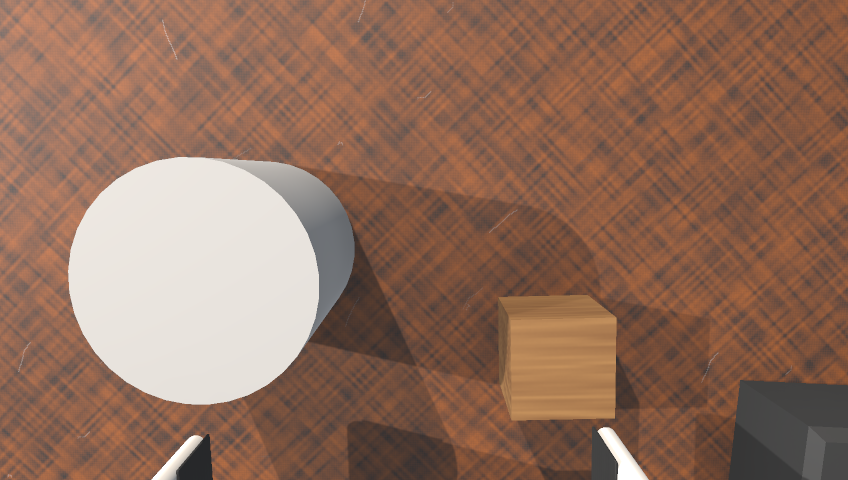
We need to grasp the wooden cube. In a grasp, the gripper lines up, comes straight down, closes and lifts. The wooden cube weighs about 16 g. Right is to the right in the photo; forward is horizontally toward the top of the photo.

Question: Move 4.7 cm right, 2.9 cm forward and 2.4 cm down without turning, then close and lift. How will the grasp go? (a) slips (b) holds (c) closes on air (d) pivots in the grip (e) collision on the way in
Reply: b

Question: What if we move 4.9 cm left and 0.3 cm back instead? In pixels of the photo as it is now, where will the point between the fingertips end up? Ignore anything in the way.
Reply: (231, 478)

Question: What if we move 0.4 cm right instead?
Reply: (416, 468)

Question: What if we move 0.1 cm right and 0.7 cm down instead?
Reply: (405, 456)

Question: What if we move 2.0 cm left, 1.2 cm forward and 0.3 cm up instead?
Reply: (330, 432)
